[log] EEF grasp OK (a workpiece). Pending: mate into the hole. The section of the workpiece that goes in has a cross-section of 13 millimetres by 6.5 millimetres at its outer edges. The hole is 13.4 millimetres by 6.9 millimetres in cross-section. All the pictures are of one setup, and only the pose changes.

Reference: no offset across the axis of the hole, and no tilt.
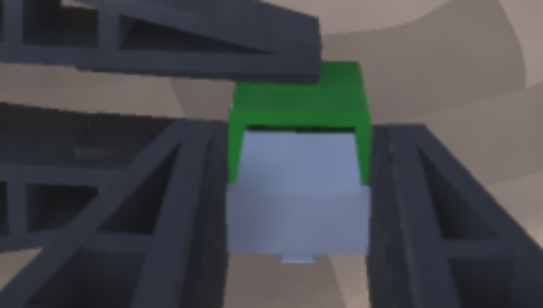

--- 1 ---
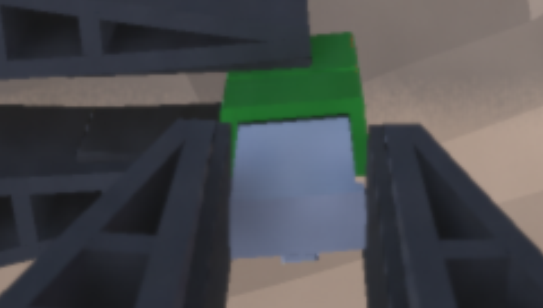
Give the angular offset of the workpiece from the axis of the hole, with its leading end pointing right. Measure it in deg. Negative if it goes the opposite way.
0
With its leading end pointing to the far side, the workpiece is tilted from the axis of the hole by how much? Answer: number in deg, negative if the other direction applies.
0
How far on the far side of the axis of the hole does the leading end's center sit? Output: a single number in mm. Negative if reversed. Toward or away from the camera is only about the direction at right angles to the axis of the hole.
0.2
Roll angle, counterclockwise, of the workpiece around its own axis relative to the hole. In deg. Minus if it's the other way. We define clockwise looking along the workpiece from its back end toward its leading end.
0
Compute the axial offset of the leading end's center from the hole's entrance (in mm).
0.2 mm
